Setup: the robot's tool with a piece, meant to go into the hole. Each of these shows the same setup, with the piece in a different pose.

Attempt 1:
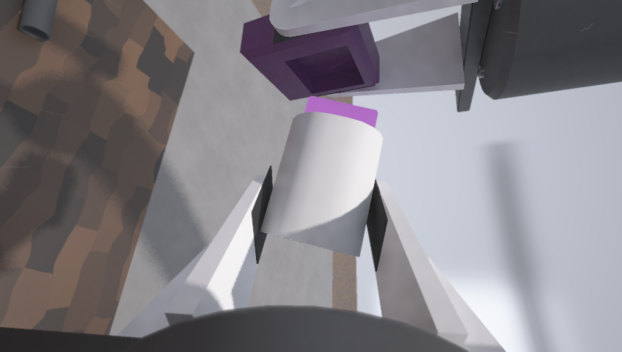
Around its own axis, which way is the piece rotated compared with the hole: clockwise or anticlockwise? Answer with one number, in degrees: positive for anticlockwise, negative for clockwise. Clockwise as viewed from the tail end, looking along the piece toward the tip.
-24.2

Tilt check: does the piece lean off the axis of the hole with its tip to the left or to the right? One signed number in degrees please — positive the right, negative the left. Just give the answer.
10.6

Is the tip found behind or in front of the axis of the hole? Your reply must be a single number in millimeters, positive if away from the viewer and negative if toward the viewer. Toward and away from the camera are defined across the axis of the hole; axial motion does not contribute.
-0.1

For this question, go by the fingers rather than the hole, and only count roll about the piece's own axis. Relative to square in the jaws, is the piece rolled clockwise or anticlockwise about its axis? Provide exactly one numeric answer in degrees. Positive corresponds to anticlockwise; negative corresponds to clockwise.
-0.7

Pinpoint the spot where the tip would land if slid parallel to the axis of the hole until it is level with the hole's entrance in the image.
(342, 73)

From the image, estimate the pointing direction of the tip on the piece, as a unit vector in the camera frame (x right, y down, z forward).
[0.24, -0.94, 0.24]

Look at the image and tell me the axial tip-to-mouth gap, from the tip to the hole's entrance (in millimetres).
20.2

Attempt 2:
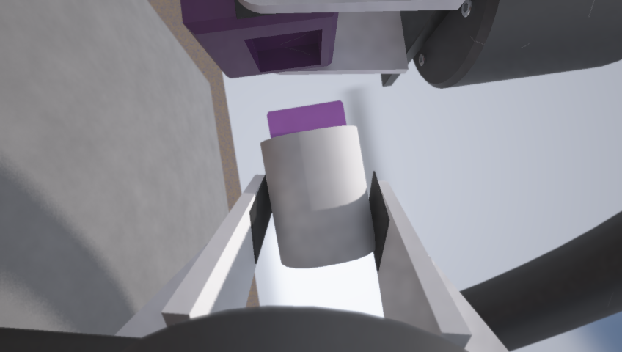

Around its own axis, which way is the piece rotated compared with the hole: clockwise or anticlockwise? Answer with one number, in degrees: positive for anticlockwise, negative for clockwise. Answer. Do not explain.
-3.0

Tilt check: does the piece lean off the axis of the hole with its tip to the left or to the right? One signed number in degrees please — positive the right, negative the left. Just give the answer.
-2.7

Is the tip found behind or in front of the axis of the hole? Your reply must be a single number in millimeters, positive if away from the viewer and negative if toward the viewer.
-0.1

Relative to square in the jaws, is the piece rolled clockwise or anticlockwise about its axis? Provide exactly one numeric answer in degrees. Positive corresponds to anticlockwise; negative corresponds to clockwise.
-4.6

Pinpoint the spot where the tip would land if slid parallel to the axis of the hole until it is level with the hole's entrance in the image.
(296, 52)

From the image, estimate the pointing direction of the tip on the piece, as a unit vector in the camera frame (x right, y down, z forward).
[-0.17, -0.99, -0.02]

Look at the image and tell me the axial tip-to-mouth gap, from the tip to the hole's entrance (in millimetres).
23.3

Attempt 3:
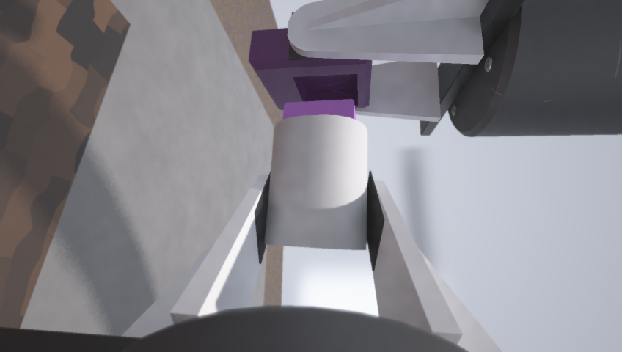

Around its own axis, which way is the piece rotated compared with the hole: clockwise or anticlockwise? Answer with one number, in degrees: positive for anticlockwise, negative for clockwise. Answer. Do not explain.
1.8

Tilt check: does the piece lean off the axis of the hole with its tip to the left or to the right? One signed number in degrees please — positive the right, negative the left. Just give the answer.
-0.1

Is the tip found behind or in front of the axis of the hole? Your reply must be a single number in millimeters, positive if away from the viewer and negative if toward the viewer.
-8.6

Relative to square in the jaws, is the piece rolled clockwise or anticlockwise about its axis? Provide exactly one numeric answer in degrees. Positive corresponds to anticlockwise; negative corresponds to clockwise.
10.3

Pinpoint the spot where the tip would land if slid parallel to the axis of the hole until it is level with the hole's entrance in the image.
(325, 81)

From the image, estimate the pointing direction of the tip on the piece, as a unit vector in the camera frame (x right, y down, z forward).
[0.06, -0.97, 0.23]

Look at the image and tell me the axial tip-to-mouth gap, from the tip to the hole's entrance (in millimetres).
15.2

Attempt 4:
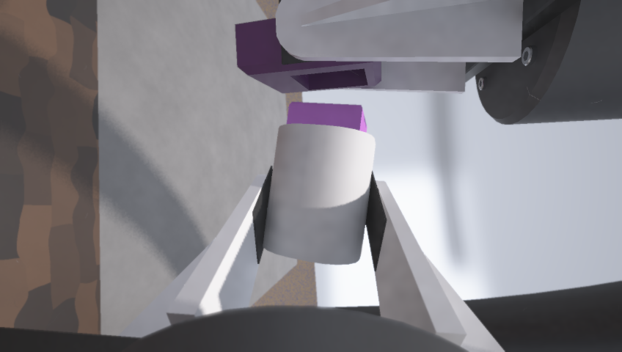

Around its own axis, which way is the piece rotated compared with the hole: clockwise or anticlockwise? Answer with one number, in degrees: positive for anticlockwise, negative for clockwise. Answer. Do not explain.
0.9

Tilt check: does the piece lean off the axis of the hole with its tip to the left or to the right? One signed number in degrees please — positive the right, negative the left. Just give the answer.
8.4

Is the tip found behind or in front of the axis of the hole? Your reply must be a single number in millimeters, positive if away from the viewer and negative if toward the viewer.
-4.2

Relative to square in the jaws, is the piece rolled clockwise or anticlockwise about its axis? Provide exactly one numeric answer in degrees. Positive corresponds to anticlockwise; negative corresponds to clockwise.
13.1

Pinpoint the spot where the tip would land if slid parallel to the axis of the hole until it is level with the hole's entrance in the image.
(331, 78)

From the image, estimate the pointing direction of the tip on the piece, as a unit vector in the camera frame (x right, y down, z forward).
[0.13, -0.99, 0.04]

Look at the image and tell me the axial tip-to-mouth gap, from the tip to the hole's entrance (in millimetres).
12.9

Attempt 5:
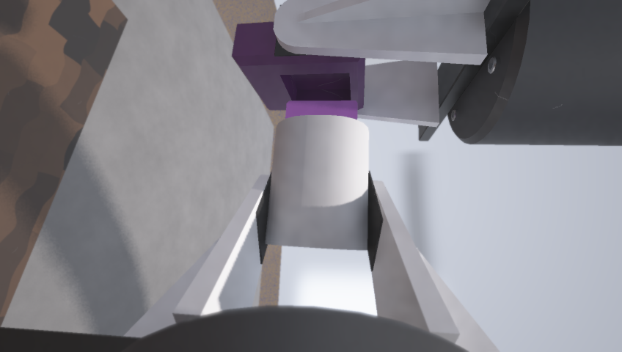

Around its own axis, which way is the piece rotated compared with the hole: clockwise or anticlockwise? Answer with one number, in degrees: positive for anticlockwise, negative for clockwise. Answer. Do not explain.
-3.1

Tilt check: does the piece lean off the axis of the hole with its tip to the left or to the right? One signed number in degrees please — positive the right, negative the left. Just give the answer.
-1.3

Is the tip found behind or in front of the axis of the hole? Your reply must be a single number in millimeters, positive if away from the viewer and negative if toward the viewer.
-1.1

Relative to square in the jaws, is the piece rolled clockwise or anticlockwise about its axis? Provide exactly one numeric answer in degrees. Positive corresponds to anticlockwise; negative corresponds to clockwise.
5.2

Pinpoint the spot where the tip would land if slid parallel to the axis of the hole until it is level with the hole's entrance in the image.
(326, 91)

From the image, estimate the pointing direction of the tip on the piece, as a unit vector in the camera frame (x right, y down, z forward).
[0.06, -0.97, 0.23]

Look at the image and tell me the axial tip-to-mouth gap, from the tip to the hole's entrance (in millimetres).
10.5
